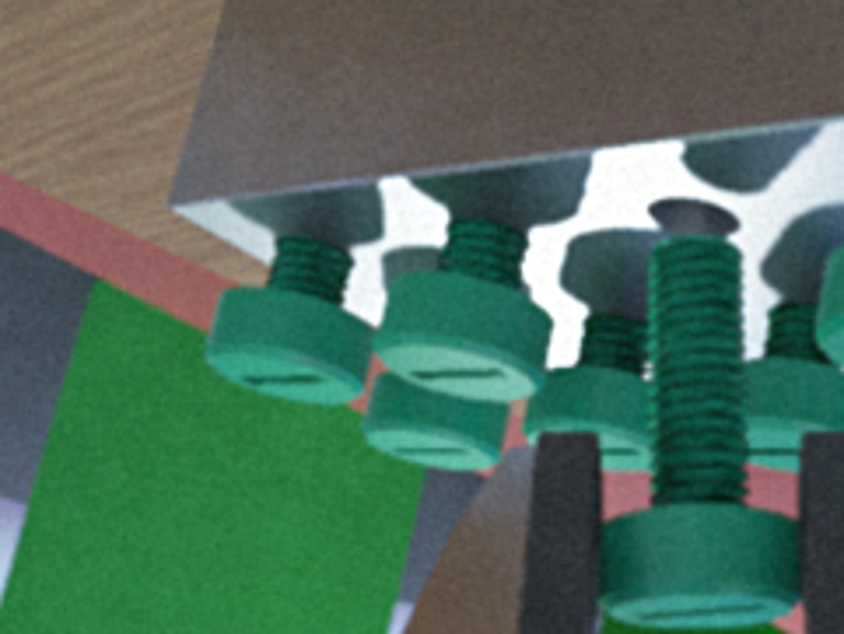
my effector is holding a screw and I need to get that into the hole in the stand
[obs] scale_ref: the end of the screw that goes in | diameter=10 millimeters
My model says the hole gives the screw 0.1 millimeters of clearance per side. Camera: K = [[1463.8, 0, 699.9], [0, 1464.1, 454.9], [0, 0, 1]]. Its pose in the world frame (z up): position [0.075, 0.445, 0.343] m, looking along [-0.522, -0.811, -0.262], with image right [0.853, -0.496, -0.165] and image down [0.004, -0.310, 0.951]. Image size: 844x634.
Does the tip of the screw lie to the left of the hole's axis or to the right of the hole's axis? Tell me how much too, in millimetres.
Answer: right, 1 mm
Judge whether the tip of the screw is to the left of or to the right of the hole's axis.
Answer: right
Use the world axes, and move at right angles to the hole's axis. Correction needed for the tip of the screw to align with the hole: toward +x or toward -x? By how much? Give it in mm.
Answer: -x, 3 mm
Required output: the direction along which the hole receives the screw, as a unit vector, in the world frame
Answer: [0.00, 0.00, -1.00]
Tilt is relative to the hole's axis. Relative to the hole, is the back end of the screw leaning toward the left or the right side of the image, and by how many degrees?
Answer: Toward the right side, 10 degrees
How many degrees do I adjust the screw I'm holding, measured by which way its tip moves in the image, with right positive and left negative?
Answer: 10°
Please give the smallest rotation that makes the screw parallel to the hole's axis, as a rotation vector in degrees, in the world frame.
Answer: [-4, -9, 0]
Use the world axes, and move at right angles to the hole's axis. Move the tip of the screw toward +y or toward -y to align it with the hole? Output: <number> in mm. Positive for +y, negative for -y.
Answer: -2
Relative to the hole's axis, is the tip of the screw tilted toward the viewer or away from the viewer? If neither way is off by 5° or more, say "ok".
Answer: ok
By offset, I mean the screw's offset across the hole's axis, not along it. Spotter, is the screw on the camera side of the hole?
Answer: Yes
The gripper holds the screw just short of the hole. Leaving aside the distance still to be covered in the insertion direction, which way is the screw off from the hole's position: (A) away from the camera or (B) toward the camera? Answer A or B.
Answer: B
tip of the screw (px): [696, 253]
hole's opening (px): [693, 217]
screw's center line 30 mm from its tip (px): [700, 547]
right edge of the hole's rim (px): [742, 226]
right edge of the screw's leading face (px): [744, 254]
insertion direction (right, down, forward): [0.17, -0.95, 0.26]
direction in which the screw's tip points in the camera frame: [-0.01, -0.96, 0.28]
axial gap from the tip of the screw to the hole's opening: 5 mm
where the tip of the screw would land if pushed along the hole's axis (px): [704, 206]
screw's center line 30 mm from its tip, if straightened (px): [643, 544]
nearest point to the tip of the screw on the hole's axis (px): [684, 263]
